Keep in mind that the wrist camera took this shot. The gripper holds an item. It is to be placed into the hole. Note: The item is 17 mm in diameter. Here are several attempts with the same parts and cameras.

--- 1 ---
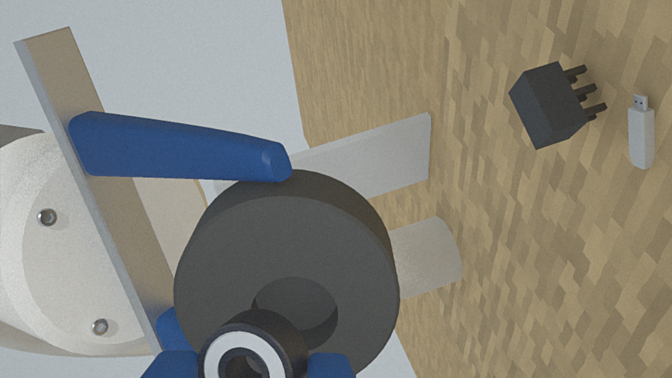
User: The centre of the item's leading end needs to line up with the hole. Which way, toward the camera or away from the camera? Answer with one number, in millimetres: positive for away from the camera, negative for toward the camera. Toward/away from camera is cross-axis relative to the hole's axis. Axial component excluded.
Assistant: +0.5
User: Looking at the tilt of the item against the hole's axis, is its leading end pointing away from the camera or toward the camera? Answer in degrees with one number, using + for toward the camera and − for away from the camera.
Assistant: -11
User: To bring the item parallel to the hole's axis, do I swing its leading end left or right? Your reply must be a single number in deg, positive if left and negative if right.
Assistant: +19
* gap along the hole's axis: 14.8 mm

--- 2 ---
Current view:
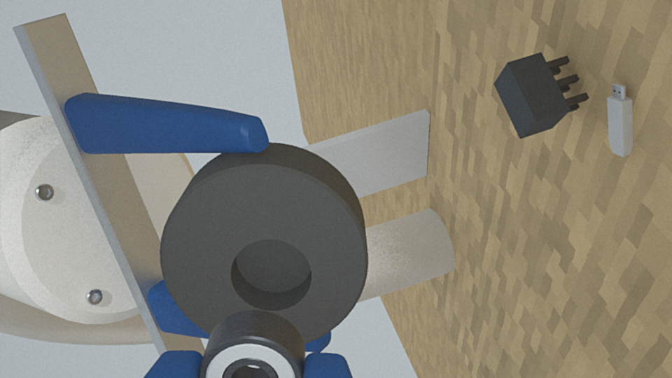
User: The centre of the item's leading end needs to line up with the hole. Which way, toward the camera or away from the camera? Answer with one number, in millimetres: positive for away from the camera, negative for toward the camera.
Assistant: 0.0
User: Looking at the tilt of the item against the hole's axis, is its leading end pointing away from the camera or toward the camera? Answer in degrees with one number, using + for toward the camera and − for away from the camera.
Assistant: 0
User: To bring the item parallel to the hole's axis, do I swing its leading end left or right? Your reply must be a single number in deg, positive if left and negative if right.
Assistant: 0
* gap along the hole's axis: 26.8 mm

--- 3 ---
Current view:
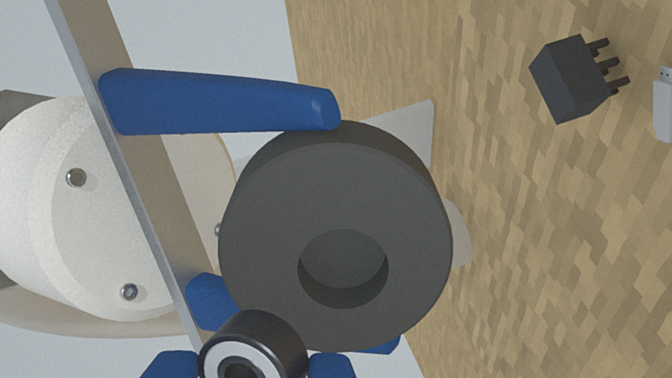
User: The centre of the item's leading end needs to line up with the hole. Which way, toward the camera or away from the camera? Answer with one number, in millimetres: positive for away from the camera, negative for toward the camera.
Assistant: -9.5
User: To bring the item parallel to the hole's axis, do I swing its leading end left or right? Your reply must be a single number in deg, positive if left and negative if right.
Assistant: +20
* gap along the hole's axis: 14.1 mm

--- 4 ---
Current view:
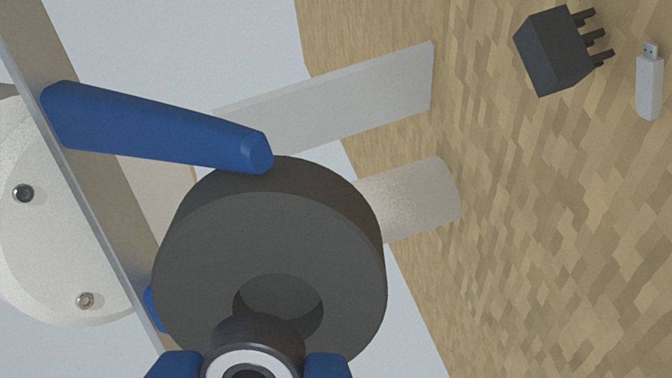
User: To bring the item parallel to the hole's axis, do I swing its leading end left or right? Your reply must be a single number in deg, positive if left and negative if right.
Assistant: +3
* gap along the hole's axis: 11.1 mm
